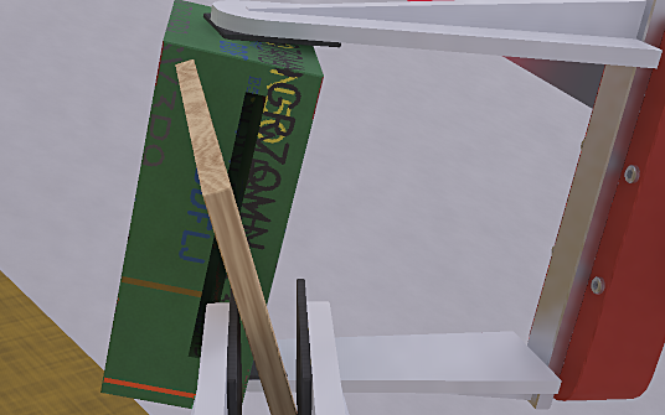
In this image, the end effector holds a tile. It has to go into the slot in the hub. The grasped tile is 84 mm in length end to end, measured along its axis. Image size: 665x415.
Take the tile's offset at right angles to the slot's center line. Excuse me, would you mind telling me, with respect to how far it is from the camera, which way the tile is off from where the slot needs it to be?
Too near the camera
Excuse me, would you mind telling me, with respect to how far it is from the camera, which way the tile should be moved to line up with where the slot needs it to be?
Farther from the camera
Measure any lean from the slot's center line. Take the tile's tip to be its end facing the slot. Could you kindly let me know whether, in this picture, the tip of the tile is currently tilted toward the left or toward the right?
The tip is tilted toward the left.
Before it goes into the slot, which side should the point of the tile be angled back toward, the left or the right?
It should be angled back toward the right.
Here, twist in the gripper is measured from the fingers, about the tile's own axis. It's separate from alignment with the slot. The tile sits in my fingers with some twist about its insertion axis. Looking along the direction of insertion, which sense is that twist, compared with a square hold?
Counterclockwise
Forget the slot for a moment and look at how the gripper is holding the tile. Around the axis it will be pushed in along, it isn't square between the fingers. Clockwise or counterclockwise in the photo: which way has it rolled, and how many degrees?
counterclockwise, 14.1 degrees
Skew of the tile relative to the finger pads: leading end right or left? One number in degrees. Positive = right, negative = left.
-6.7
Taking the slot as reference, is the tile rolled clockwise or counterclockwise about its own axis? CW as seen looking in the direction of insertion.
Counterclockwise
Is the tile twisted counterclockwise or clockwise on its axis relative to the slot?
Counterclockwise
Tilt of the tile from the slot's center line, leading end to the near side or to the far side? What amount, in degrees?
Near side, 0.5°
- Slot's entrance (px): [225, 234]
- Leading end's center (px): [227, 205]
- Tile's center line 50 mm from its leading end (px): [251, 296]
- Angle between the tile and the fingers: 8.7°
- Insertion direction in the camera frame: [-0.02, -0.47, 0.88]
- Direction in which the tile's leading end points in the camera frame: [-0.11, -0.47, 0.87]
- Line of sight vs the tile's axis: 20.1°
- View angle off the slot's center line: 20.5°
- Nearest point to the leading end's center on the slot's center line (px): [224, 245]
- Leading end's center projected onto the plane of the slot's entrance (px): [227, 194]
